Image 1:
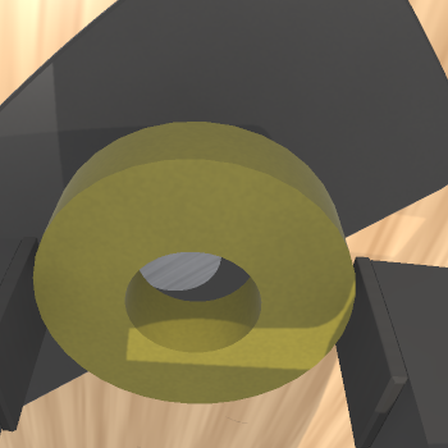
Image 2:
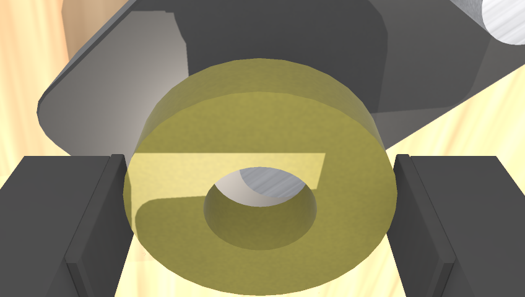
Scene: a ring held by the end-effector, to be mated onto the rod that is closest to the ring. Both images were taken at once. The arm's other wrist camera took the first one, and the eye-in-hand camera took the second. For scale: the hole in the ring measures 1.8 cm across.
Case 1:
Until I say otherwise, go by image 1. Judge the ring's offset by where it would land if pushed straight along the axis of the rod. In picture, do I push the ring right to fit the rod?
No

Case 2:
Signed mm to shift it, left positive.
3 mm

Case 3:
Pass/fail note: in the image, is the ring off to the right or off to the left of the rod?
Off to the right
